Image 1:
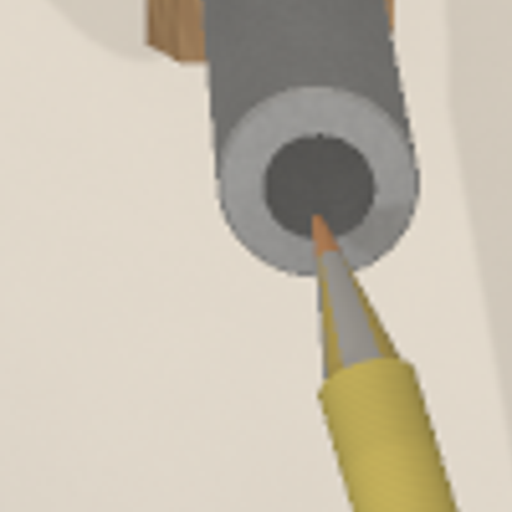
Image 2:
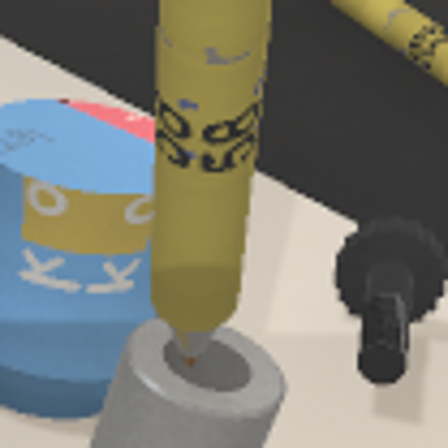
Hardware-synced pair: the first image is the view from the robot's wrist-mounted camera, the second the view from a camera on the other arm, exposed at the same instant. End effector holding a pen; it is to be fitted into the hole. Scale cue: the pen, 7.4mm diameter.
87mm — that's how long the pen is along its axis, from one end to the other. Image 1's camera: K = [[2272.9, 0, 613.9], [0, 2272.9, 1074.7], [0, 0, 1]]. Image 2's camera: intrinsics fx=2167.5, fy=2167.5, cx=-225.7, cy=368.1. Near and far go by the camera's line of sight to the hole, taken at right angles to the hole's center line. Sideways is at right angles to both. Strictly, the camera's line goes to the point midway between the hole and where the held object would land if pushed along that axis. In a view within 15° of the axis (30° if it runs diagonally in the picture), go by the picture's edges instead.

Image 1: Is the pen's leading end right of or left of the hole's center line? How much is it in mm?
0.5 mm left
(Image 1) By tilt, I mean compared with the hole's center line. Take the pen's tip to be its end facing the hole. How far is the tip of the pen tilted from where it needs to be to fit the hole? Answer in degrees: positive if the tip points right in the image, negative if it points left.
-8.3°
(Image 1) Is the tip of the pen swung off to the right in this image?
No.
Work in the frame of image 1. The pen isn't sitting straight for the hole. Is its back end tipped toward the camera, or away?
Away
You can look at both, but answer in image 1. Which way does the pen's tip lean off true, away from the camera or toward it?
Toward
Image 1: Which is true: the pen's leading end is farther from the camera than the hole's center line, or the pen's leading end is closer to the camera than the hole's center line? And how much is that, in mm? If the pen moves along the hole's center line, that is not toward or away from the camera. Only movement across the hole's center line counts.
2.1 mm farther
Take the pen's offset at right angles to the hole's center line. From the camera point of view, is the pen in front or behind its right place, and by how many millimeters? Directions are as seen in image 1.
Behind, 2.1 mm
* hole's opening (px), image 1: [319, 188]
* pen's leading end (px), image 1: [317, 217]
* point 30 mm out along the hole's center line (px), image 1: [352, 424]
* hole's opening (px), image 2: [207, 363]
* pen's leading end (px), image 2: [189, 363]
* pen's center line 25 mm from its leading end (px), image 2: [199, 224]
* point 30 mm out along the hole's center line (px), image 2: [319, 72]
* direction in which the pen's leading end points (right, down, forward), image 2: [0.14, 0.44, 0.89]
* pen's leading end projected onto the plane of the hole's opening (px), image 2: [188, 366]
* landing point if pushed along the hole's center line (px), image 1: [316, 215]
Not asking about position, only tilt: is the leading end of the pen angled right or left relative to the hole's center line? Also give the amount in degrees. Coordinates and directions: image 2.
7.0° right
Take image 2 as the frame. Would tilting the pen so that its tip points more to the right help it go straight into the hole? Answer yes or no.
no
